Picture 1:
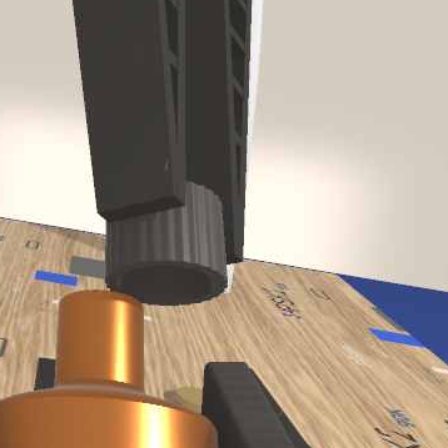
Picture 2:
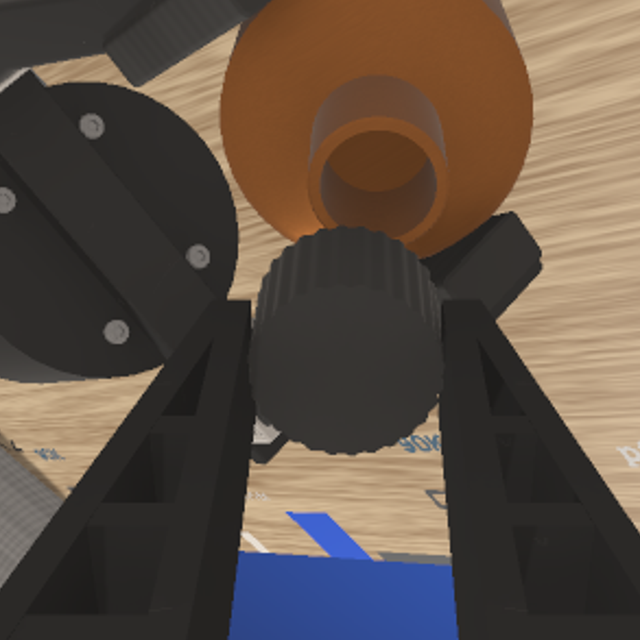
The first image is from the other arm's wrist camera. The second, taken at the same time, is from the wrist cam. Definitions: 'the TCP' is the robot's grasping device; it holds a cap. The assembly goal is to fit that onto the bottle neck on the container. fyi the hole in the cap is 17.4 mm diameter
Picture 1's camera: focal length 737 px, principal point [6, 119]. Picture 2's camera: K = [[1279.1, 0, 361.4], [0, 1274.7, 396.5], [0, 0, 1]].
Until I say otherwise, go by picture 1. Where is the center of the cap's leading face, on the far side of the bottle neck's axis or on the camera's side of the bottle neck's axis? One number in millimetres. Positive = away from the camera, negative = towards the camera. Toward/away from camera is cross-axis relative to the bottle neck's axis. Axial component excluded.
-10.7
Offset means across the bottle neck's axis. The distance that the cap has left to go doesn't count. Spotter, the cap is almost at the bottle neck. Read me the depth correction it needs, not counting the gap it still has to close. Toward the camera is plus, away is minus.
-10.7 mm
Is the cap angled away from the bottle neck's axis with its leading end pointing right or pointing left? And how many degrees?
0°
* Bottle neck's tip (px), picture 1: [100, 304]
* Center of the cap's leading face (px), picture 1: [165, 284]
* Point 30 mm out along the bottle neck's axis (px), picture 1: [103, 174]
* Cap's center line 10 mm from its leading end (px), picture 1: [163, 234]
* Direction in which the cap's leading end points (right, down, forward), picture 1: [-0.09, 0.82, -0.56]
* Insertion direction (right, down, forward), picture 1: [-0.09, 0.82, -0.56]
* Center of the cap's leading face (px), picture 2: [347, 308]
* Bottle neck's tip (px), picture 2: [378, 186]
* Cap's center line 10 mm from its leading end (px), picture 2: [346, 347]
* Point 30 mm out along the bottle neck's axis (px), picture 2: [381, 300]
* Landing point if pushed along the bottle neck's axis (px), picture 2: [347, 307]
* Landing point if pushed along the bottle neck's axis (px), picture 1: [165, 286]
